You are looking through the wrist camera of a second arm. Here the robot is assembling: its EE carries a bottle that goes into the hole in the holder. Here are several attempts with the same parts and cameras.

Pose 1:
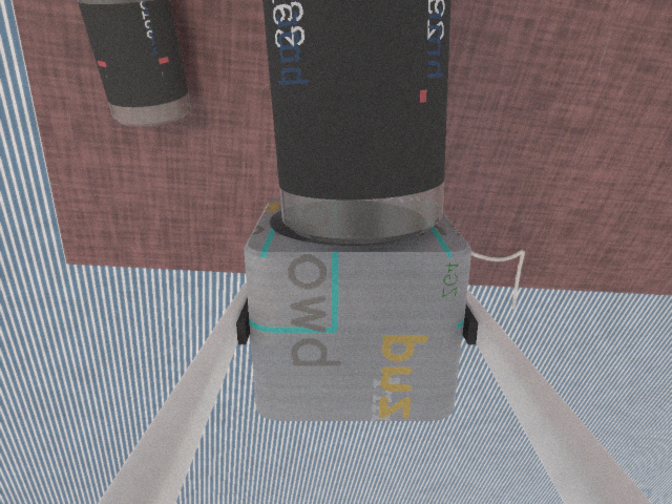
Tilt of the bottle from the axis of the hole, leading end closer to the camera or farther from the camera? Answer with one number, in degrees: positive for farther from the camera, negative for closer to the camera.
0.0
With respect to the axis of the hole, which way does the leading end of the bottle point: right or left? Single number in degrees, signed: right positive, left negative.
+2.6
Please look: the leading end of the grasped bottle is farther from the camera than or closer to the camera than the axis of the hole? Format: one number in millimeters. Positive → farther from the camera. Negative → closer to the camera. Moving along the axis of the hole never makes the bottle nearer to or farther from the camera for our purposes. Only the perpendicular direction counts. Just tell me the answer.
-5
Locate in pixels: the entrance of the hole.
(347, 219)

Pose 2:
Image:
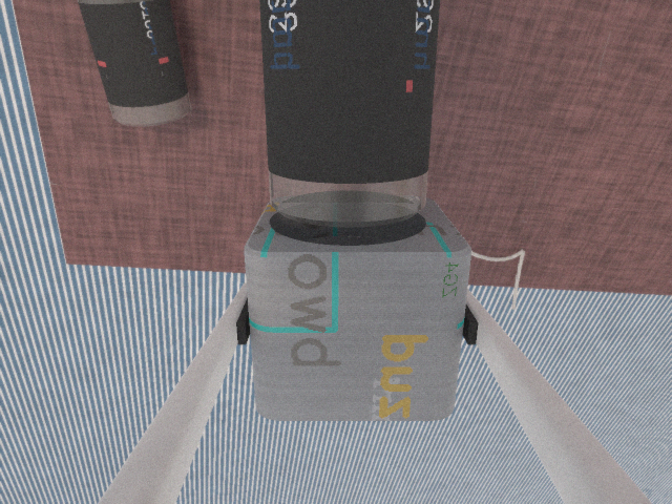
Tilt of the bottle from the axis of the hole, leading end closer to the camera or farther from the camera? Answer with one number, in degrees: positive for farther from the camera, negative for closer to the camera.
0.0
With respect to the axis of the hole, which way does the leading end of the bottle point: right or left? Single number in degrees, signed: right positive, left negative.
0.0
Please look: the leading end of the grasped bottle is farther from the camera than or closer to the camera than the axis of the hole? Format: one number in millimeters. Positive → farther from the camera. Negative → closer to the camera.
0
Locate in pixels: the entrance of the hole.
(347, 219)

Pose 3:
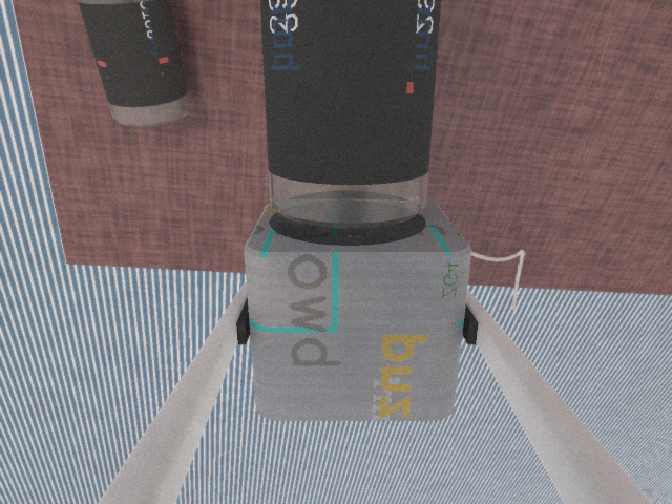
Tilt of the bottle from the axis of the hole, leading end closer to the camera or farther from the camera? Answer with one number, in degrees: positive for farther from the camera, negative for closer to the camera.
+0.4
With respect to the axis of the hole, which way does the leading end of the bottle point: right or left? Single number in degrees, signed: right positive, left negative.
-0.2
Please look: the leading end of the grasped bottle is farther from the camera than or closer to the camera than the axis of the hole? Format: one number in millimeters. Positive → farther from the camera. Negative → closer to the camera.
0
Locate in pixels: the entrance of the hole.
(347, 219)

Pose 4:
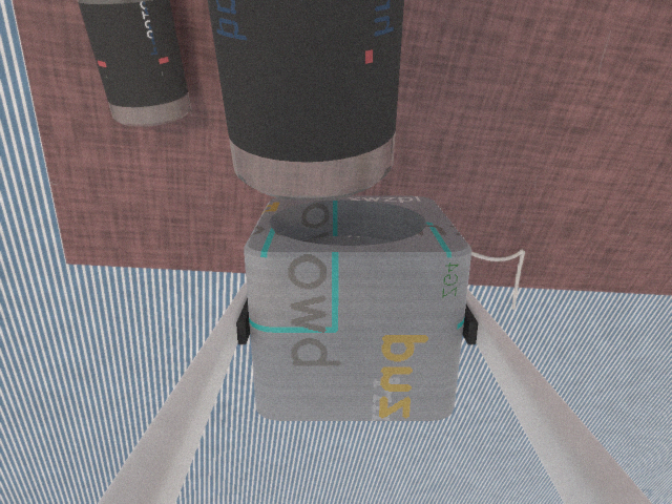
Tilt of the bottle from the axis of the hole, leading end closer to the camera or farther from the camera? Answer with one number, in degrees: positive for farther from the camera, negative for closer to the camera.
+15.7
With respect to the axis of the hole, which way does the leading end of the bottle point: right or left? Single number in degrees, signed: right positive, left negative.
+0.8
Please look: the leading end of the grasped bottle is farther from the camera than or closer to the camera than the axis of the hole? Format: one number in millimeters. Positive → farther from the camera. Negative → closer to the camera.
+1
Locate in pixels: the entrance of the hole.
(347, 219)

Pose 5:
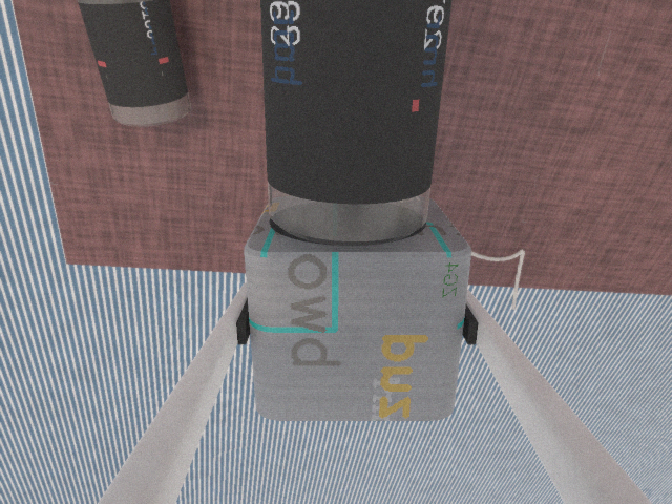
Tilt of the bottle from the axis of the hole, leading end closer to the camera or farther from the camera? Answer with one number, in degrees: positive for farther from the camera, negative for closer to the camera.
+4.0
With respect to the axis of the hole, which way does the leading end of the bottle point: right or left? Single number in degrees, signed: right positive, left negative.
-1.5
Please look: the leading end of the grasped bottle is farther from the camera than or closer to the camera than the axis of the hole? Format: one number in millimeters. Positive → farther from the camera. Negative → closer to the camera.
-3
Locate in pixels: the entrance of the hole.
(347, 219)

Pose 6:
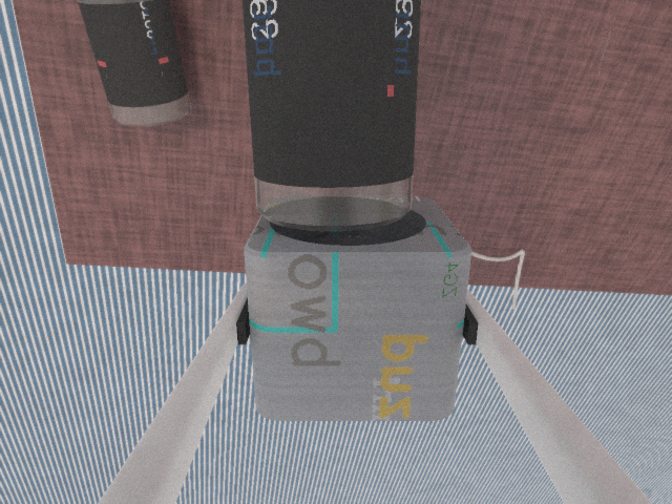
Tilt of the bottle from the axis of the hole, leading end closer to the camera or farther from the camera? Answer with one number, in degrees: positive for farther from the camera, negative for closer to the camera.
-1.4
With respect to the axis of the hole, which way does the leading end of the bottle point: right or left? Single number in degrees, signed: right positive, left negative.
+0.6
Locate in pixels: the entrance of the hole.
(347, 219)

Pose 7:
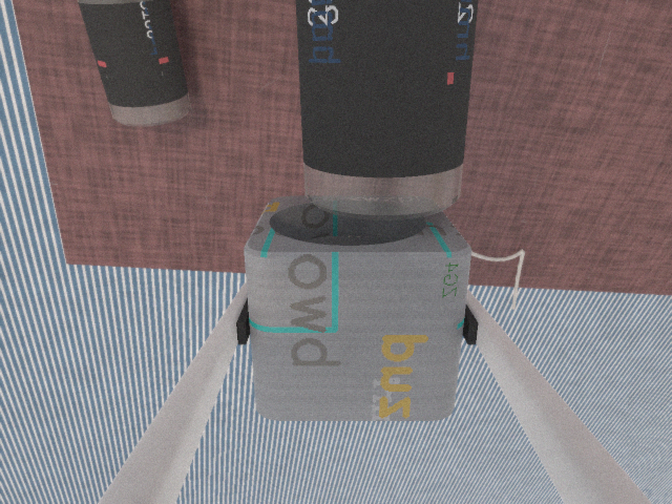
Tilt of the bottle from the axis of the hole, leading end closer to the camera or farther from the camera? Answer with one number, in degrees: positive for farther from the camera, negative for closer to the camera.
+3.1
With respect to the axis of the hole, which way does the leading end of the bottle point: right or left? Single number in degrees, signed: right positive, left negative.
+0.9
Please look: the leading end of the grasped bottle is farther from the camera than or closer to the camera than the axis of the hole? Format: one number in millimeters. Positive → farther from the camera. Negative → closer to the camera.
+2
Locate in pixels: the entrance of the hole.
(347, 219)

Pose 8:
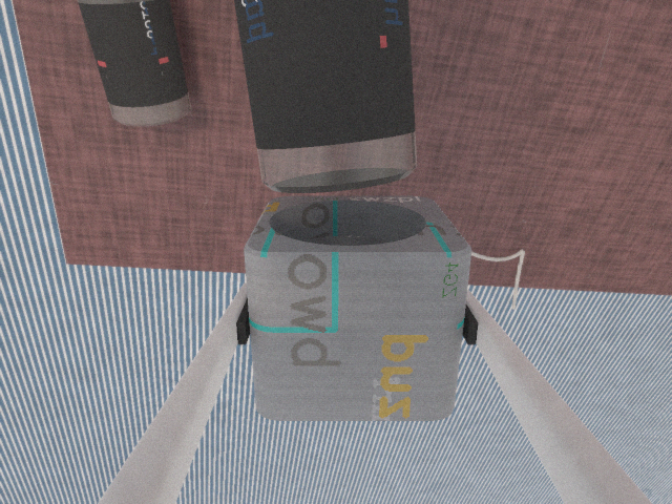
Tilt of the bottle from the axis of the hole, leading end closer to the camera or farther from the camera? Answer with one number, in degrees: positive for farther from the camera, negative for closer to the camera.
-3.3
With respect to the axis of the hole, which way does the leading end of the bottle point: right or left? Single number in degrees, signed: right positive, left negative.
+6.1
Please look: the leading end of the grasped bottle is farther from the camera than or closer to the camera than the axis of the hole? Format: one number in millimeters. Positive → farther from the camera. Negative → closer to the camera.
+3
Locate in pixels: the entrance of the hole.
(347, 219)
